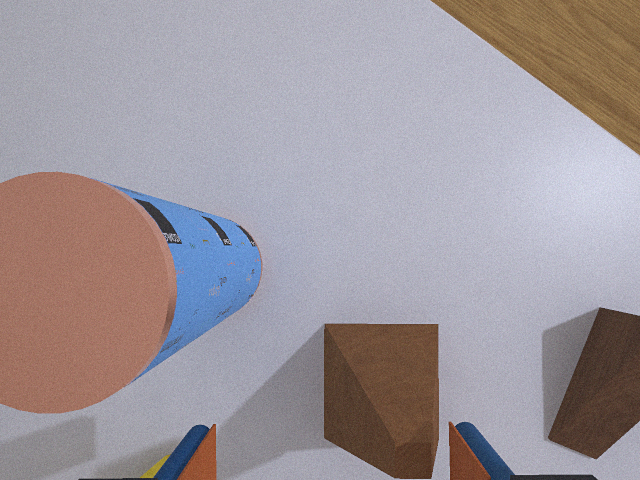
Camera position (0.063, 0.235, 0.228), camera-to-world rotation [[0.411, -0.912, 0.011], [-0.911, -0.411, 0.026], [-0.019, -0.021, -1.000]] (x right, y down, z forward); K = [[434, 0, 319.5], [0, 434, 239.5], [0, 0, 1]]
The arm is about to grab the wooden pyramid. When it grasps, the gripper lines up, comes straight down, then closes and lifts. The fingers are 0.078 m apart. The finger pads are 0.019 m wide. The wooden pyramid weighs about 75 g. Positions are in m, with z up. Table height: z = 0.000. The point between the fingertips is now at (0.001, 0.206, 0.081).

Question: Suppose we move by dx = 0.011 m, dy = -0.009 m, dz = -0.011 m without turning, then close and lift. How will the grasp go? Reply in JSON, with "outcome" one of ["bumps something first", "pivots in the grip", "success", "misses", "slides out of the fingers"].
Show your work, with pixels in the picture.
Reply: Open fingertips: (259, 421) and (476, 419)
Their height above the table: 0.070 m
Way in: clear.
The fingers overlap it by 0.014 m from their tips.
Width at the pads: 0.019 m
Once gripped, the pads press on it about 15° from head-on.
Weight: about 75 g
Center of mass: (388, 398), 0.005 m horizontally from the middle of where it's gripped
The pads can hold that.
Answer: {"outcome": "success"}
